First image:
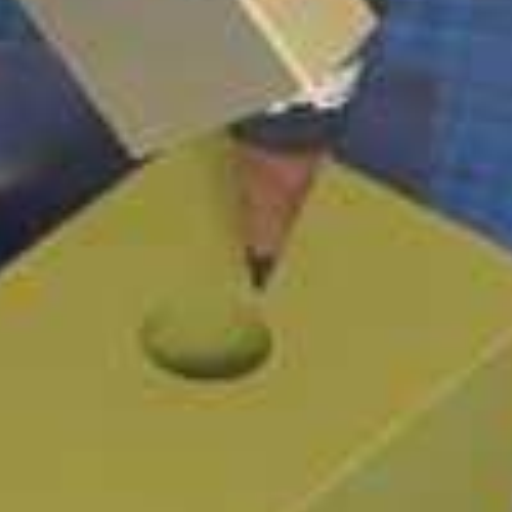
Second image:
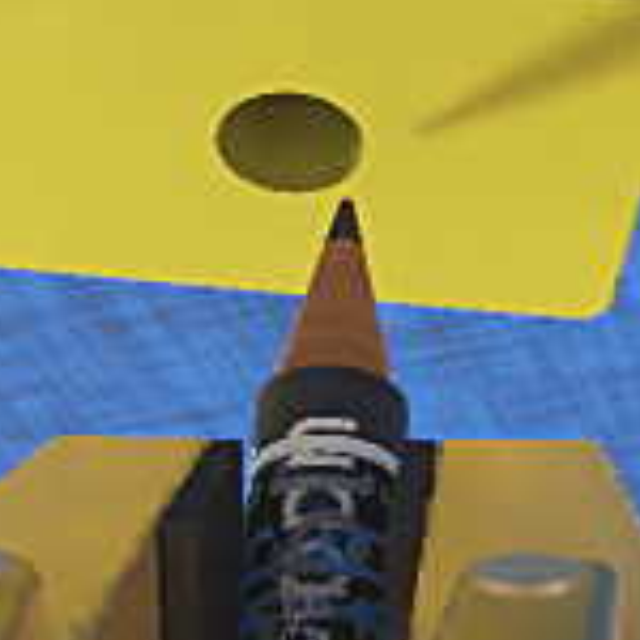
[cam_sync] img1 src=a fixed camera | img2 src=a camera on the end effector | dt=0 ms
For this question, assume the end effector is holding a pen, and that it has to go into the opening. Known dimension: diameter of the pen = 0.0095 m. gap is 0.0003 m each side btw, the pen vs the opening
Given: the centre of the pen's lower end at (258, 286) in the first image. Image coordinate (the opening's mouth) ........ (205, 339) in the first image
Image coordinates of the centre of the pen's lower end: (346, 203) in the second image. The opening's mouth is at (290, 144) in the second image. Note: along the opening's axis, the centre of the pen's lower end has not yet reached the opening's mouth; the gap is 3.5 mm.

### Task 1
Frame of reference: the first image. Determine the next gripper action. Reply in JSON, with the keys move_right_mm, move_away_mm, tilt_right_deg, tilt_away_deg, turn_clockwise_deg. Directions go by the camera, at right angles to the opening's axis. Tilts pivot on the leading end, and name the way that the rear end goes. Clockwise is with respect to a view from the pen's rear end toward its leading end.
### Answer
{"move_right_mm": -3.4, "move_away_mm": -2.7, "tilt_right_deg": 0, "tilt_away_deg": 0, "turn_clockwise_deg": 0}
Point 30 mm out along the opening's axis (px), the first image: (247, 26)
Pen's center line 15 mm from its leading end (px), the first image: (281, 133)
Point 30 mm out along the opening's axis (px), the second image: (256, 524)
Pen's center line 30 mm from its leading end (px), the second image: (320, 596)
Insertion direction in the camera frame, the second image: [0.00, -0.77, 0.63]
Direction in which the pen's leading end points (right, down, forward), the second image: [0.00, -0.78, 0.63]
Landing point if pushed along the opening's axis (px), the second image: (349, 163)
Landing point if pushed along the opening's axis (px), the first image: (253, 321)
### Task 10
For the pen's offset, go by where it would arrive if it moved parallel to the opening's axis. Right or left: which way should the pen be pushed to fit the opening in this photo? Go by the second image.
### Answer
It should be pushed to the left.
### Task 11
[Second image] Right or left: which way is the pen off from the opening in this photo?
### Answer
It's off to the right.
